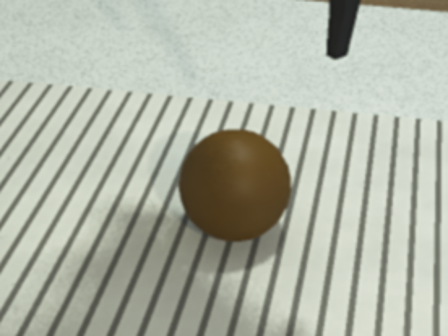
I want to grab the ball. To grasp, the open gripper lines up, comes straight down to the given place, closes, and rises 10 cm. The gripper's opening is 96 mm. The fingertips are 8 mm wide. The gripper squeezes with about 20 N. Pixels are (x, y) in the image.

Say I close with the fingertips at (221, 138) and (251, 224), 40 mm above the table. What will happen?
It's held firmly, and lifts cleanly.
